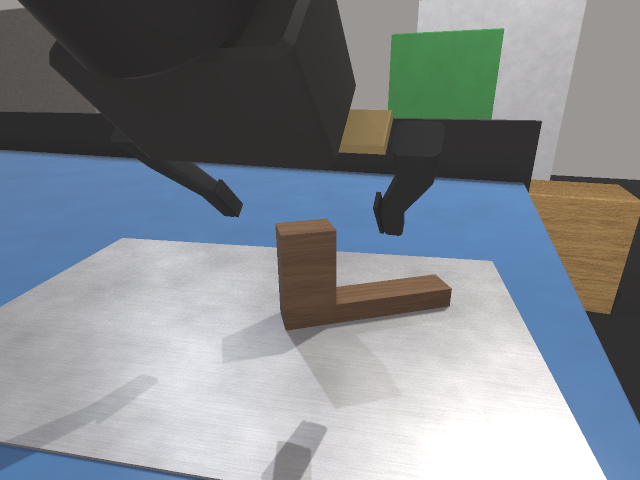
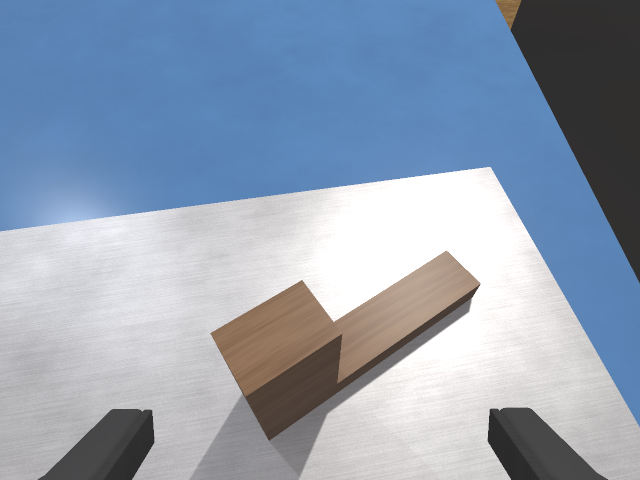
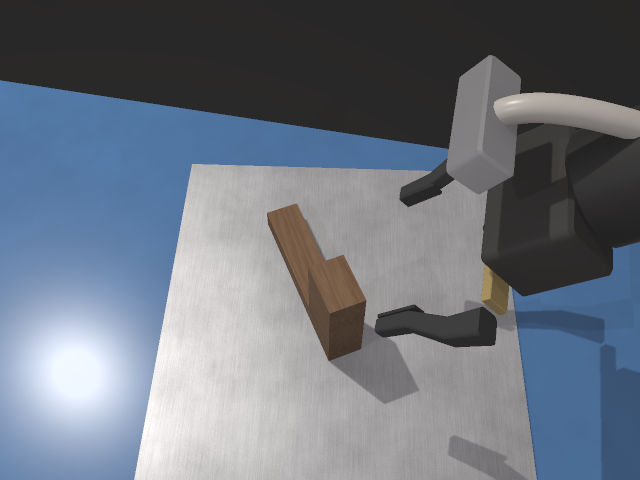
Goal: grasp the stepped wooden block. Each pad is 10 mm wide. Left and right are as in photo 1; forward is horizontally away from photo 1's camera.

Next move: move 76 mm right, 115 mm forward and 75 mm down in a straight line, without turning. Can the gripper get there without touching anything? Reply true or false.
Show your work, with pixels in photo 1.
Path of the gripper's tip: [307, 217] to [393, 254]
Height above the table: 94 mm to 19 mm
After 39 mm, a finger hits the stepped wooden block at [275, 224].
Answer: false
